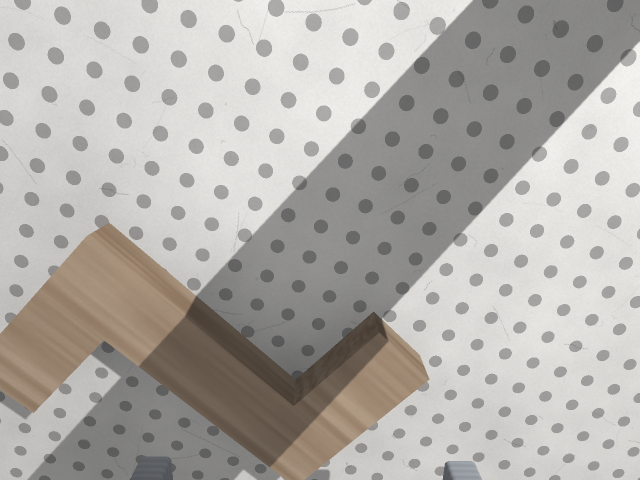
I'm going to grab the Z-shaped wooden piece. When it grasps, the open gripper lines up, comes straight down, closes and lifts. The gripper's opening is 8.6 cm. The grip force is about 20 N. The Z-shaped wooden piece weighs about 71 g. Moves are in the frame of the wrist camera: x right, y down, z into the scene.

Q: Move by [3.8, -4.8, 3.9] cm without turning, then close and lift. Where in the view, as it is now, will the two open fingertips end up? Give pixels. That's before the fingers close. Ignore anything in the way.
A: [297, 307] and [507, 311]

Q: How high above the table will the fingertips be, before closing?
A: 0.5 cm

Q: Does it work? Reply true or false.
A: false

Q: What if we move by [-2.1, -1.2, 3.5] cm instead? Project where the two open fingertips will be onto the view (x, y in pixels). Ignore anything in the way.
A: [149, 398] and [365, 401]

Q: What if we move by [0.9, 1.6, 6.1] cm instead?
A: [238, 438] and [425, 441]

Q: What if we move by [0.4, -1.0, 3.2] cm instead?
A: [209, 406] and [428, 410]

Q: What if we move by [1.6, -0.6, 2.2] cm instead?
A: [235, 427] and [468, 430]

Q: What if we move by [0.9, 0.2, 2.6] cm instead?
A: [219, 444] and [446, 448]
